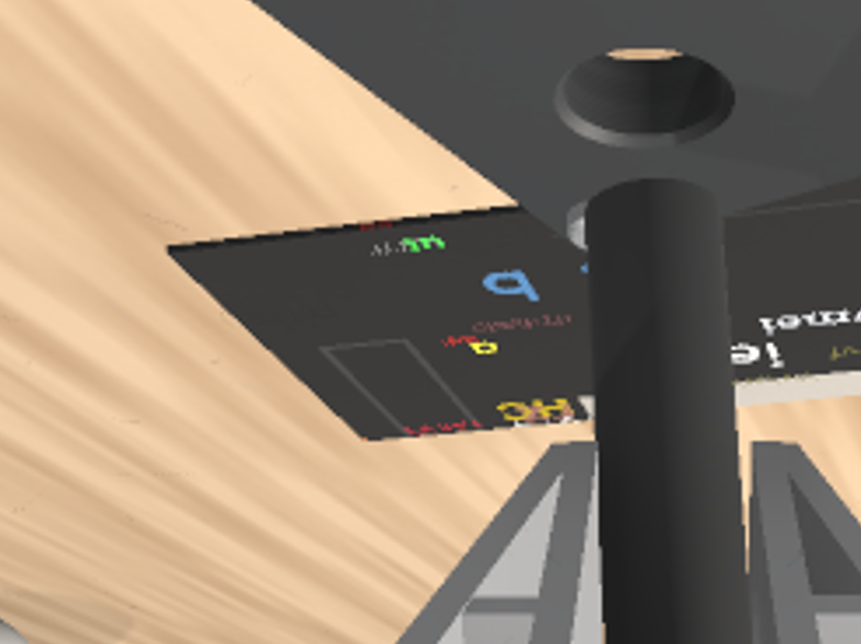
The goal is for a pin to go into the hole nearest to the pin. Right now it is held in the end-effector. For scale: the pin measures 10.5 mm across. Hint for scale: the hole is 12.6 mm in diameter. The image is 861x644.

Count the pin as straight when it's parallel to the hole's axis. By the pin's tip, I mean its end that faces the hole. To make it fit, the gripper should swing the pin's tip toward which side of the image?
Right
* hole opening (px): (644, 101)
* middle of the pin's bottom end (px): (652, 212)
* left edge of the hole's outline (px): (563, 101)
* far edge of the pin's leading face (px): (652, 245)
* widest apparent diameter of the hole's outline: 161 px
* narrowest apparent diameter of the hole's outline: 88 px
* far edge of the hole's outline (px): (645, 143)
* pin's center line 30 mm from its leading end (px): (675, 589)
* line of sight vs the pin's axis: 61 deg
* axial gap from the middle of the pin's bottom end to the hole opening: 9.4 mm
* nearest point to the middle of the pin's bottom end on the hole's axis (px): (646, 208)
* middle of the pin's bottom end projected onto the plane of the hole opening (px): (650, 105)
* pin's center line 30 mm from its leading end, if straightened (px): (659, 590)
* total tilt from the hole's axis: 2 deg
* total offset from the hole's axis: 0.8 mm
